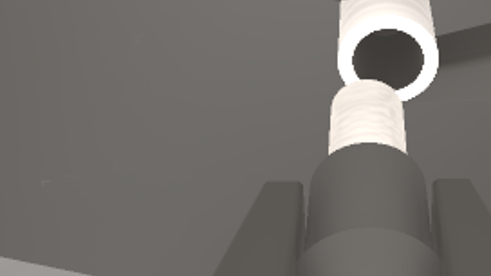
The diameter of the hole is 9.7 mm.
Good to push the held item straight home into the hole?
Not yet. Move the held item 3.0 mm right and 1.5 mm closer to the camera. Then guide it straight in.
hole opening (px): (388, 60)
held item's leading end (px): (367, 108)
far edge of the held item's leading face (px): (368, 136)
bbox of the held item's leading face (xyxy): [333, 79, 400, 136]
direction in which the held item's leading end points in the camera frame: [-0.02, -0.44, 0.90]
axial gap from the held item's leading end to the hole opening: 9.6 mm
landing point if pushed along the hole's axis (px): (366, 71)
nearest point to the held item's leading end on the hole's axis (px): (390, 97)
